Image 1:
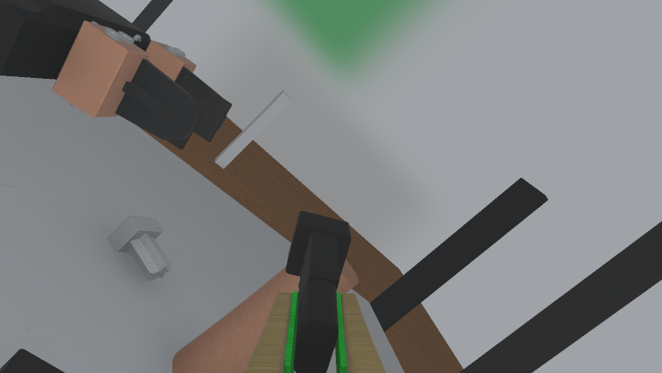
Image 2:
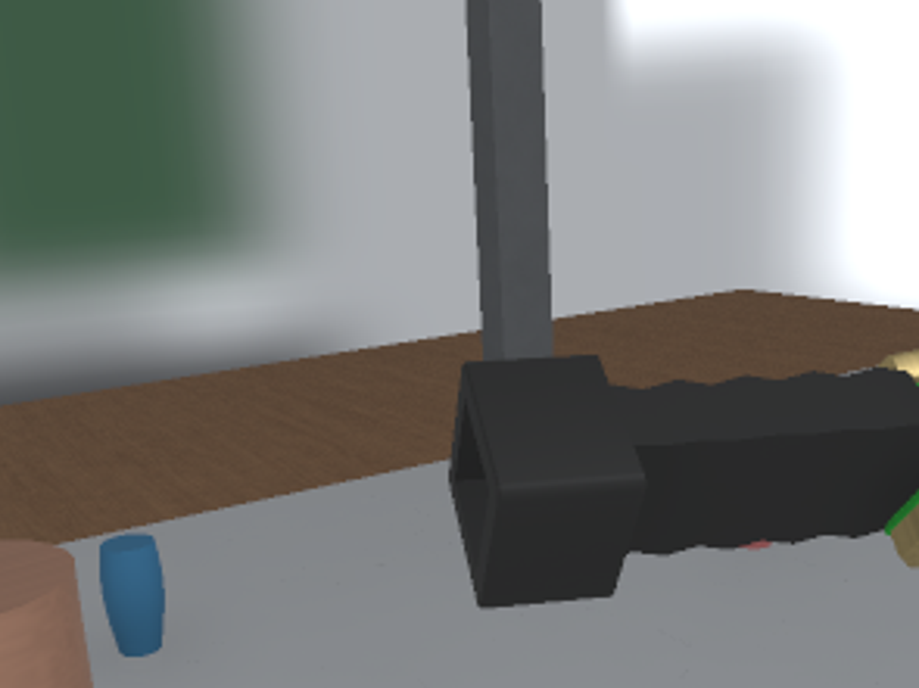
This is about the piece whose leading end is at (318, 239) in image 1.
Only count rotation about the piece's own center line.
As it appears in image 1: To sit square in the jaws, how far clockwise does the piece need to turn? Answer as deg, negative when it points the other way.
-14
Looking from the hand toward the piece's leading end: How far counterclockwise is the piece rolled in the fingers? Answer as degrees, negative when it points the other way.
-14
